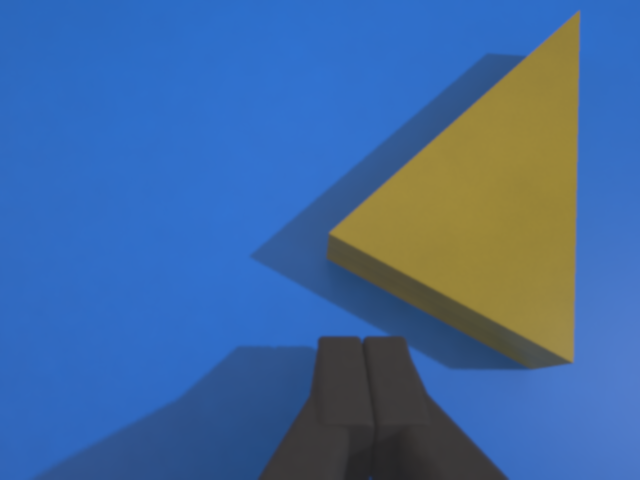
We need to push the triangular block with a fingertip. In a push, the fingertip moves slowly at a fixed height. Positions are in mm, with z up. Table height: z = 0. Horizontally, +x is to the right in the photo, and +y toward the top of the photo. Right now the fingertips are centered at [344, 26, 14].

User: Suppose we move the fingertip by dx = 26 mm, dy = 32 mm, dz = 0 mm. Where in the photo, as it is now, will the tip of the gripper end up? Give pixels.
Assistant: [448, 245]

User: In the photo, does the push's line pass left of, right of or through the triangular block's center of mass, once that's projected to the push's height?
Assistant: Through it

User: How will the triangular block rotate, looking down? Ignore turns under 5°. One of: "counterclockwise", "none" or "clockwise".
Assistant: none

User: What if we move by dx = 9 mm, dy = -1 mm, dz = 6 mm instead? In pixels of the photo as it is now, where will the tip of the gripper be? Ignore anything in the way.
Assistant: [398, 367]
